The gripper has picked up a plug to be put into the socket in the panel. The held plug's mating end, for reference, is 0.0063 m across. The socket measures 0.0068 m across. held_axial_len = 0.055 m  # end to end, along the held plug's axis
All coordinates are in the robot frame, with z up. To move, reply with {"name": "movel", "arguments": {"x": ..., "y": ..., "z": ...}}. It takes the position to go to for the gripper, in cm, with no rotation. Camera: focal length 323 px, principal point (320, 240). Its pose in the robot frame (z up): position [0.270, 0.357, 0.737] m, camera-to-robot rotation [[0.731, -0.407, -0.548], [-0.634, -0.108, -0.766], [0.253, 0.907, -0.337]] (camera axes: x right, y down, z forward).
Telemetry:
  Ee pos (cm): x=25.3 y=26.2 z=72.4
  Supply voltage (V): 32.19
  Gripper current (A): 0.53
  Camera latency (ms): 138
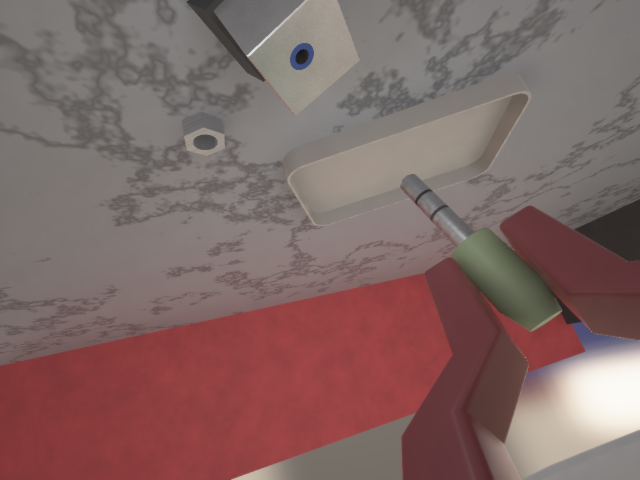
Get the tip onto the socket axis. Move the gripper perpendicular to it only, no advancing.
{"name": "movel", "arguments": {"x": 25.2, "y": 25.5, "z": 72.4}}
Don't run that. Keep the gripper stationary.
{"name": "movel", "arguments": {"x": 25.3, "y": 26.2, "z": 72.4}}
